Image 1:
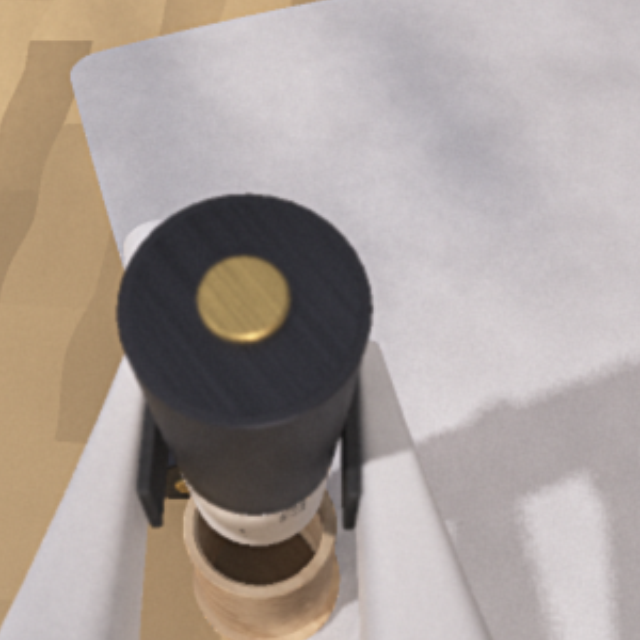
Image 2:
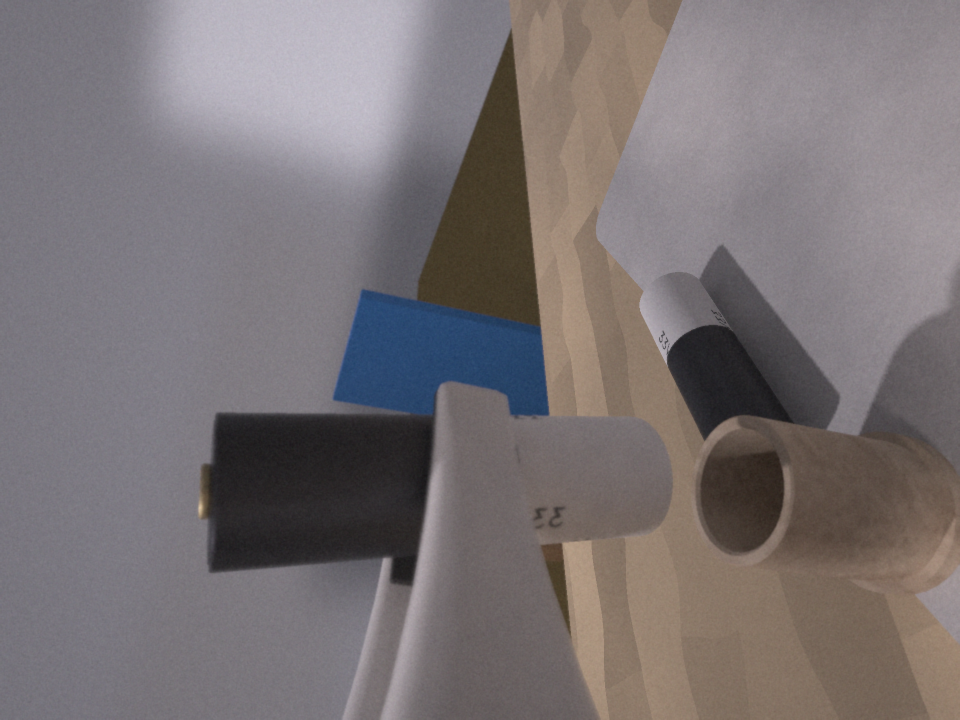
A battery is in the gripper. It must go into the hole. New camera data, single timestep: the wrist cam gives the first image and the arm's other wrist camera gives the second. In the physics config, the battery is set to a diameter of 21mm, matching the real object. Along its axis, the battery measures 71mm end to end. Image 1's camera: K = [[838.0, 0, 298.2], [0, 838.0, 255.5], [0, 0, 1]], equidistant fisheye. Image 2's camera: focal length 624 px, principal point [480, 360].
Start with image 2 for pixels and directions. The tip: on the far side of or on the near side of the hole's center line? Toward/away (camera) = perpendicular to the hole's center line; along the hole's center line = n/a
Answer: Near side

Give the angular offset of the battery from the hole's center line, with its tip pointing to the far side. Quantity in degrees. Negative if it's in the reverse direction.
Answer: 8

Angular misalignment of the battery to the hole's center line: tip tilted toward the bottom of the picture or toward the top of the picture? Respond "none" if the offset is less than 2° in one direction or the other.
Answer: Up
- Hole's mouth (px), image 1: [259, 524]
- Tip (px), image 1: [258, 480]
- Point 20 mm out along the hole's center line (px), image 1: [254, 481]
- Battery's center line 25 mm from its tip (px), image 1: [254, 441]
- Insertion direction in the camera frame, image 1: [0.00, 0.62, 0.78]
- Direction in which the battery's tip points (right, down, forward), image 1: [-0.03, 0.46, 0.89]
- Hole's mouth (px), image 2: [735, 488]
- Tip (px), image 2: [634, 475]
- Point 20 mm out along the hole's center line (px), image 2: [643, 474]
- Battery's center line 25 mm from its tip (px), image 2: [510, 479]
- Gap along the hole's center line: 22.6 mm
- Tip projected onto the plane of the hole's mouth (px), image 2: [739, 491]
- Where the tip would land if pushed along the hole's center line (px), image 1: [263, 528]

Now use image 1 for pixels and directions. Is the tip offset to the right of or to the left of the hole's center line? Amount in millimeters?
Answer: 0.6 mm right
